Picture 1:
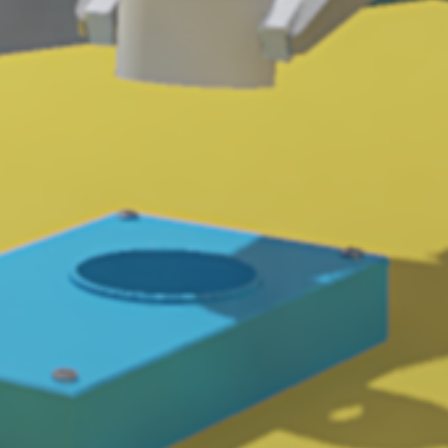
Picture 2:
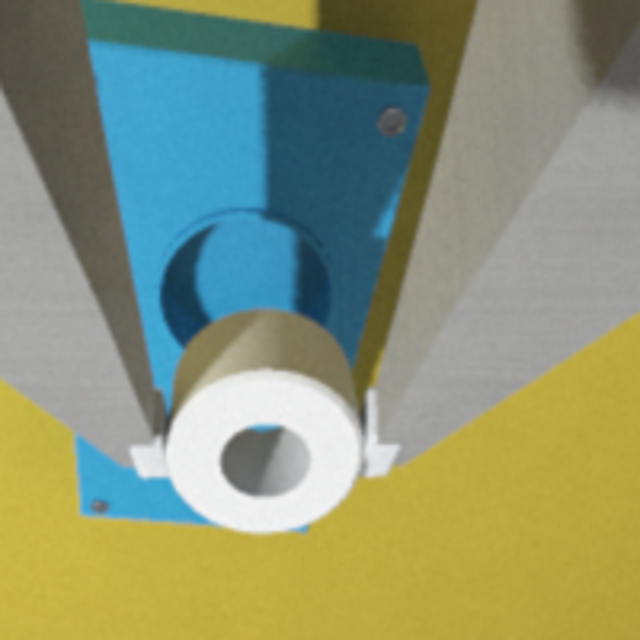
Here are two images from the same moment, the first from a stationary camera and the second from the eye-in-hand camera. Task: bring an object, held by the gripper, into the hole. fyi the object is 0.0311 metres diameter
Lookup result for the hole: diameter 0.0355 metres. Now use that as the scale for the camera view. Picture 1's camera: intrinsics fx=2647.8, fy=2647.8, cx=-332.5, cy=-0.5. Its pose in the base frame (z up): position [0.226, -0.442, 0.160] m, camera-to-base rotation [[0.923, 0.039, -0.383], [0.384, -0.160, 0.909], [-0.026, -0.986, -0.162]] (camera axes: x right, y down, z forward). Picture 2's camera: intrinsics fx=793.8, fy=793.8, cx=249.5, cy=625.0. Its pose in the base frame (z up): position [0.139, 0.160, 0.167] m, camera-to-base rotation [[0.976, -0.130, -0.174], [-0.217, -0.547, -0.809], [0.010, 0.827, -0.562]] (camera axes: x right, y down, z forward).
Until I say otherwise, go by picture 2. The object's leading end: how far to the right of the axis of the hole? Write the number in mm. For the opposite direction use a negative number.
+3
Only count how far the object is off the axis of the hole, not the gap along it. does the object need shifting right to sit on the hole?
no
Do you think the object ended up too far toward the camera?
Yes
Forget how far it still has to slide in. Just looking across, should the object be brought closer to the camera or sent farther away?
farther away
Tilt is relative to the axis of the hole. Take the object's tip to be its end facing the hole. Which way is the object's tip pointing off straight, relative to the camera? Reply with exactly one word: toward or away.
away
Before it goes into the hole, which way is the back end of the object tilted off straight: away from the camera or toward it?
The back end is tilted 7° toward the camera.
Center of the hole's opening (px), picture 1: [165, 271]
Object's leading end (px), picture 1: [194, 80]
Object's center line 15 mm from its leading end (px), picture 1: [199, 4]
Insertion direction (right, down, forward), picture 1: [0.03, 0.99, 0.16]
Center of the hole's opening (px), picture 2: [245, 302]
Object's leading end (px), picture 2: [262, 394]
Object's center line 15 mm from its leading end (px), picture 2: [264, 446]
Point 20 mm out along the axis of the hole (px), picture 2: [246, 364]
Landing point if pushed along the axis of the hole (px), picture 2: [259, 270]
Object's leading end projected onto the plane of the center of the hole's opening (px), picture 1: [193, 264]
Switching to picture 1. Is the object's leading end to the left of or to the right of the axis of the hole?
Right
